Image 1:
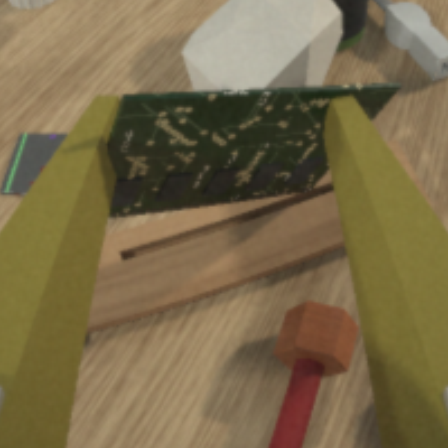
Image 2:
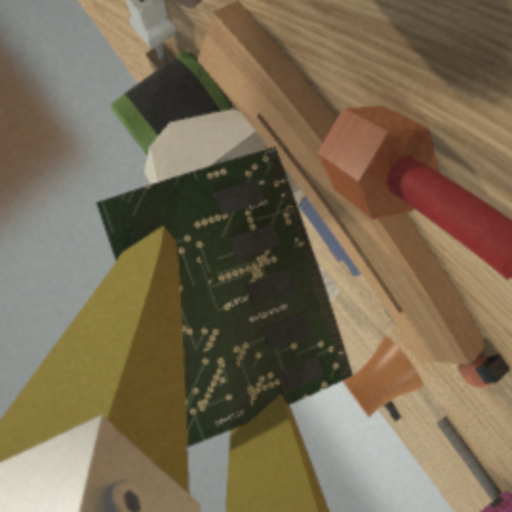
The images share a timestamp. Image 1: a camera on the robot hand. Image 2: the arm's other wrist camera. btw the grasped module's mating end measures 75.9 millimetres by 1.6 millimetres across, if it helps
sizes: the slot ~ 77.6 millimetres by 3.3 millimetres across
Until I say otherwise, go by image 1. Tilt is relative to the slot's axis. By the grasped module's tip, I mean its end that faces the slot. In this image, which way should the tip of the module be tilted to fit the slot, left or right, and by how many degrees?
Right, 14 degrees
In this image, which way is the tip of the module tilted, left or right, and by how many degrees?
Left, 14 degrees
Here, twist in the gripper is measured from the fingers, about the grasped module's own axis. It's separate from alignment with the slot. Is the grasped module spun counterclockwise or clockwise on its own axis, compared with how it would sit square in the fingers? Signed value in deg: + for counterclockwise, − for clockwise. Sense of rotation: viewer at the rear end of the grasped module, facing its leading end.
19
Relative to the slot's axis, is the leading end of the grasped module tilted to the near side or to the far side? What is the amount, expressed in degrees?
near side, 10°
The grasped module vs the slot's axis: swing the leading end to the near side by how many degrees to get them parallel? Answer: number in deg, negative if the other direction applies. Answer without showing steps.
-10
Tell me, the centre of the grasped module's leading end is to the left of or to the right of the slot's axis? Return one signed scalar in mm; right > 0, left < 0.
-9.6
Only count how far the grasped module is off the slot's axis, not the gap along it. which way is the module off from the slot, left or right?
left
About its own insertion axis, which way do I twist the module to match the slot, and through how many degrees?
Counterclockwise, through 3 degrees.
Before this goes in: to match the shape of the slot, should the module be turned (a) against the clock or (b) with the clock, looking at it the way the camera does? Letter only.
a
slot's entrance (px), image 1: [234, 220]
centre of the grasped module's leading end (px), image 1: [206, 204]
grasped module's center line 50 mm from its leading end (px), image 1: [271, 108]
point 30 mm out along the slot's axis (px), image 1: [243, 184]
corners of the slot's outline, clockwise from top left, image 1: [119, 251], [336, 180], [340, 188], [122, 260]
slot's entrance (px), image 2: [333, 213]
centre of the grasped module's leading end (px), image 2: [316, 262]
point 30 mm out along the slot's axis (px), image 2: [261, 271]
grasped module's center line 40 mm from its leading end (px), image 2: [195, 308]
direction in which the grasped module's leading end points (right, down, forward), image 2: [0.93, -0.33, 0.18]
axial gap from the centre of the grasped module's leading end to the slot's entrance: 12.8 mm
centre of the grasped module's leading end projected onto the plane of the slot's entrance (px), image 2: [345, 239]
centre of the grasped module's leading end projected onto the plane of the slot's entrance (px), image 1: [205, 219]
